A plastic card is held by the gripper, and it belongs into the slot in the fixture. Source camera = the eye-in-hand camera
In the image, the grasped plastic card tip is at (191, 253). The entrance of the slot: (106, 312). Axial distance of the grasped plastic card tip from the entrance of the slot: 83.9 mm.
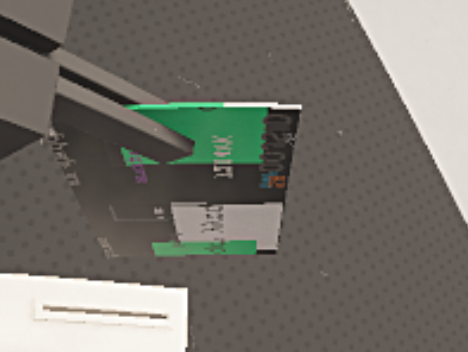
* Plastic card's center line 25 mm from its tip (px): (185, 222)
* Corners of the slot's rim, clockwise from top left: (44, 305), (167, 314), (167, 319), (43, 310)
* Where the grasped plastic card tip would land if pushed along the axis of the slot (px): (127, 303)
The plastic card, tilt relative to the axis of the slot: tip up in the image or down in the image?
Down
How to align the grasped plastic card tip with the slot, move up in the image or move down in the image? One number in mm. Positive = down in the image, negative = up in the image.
4.4
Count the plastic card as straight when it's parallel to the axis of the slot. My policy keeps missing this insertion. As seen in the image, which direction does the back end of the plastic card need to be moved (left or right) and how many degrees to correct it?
Right, 24 degrees
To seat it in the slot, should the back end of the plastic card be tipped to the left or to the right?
right
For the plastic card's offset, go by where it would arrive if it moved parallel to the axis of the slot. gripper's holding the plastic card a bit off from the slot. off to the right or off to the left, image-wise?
to the right
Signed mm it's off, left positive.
-8.8 mm
